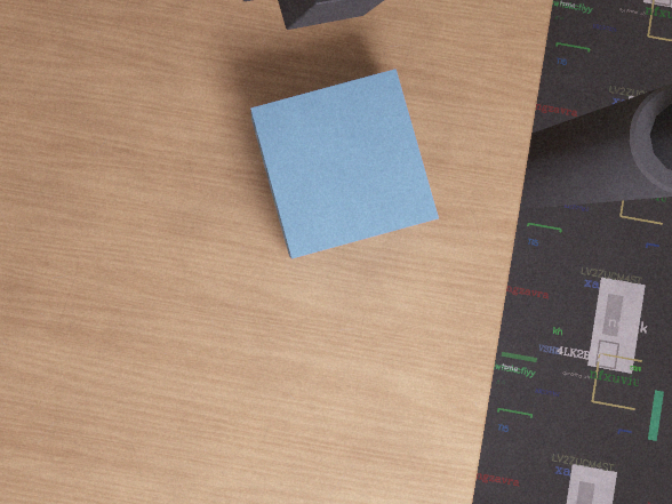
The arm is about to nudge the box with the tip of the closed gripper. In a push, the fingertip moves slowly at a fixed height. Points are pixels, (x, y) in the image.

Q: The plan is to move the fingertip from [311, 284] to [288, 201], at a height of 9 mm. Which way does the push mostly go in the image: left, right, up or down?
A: up

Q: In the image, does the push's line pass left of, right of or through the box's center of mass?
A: Left of it

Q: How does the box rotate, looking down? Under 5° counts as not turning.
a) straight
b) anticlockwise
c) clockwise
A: c
